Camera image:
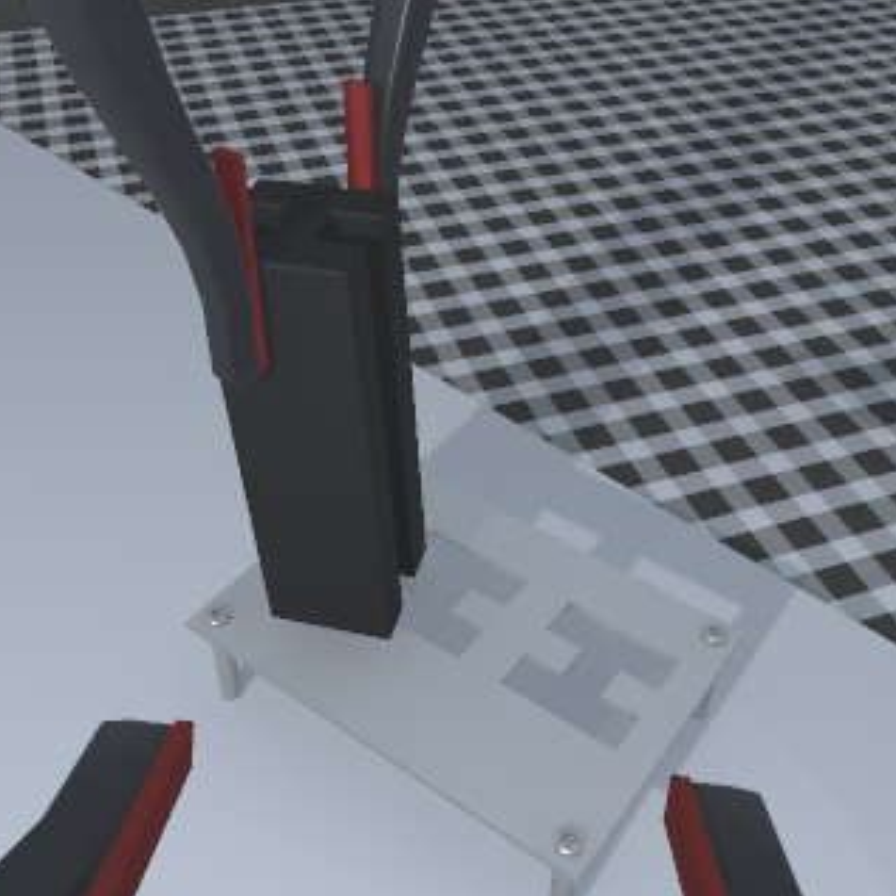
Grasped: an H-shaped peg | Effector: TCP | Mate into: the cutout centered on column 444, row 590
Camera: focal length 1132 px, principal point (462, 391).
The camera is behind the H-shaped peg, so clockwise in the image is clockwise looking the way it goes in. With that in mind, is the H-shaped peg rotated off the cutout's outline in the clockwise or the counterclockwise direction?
It's rotated off in the counterclockwise direction.
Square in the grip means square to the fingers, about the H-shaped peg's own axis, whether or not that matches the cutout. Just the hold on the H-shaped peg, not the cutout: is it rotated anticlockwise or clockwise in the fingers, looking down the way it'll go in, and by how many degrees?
Anticlockwise, 18.3°
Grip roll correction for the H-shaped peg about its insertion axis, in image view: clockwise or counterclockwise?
clockwise
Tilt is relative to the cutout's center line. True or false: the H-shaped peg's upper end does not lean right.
true
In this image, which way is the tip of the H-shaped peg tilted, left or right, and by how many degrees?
Right, 2.8 degrees
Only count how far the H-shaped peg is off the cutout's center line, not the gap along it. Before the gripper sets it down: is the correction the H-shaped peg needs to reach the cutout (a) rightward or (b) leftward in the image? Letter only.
a
